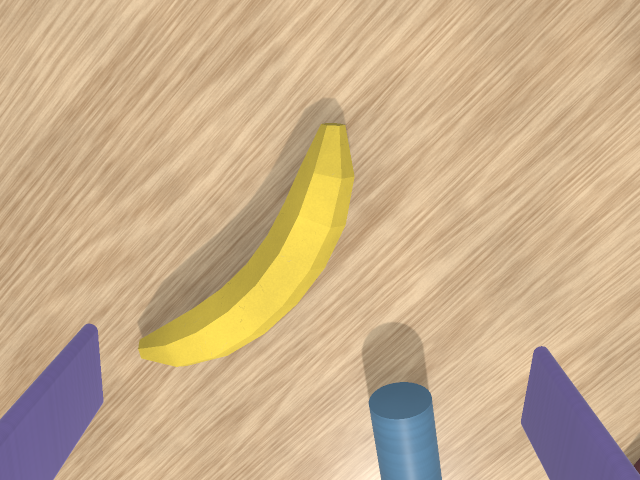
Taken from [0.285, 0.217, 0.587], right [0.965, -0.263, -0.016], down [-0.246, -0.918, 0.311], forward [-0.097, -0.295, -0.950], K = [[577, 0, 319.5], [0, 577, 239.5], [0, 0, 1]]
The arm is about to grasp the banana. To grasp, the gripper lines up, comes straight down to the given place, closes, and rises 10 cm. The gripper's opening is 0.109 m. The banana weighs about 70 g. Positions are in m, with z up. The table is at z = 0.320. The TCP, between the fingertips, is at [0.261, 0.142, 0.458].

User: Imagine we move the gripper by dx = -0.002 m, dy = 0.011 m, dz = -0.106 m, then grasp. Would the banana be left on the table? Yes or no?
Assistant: Yes

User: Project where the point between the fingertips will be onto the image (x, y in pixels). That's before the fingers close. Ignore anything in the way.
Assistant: [308, 223]

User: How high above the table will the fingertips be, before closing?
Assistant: 0.031 m

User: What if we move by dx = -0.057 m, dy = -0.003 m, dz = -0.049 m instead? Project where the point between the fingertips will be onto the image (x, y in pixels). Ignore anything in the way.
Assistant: [162, 345]

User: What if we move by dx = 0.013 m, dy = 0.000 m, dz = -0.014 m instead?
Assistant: [358, 339]
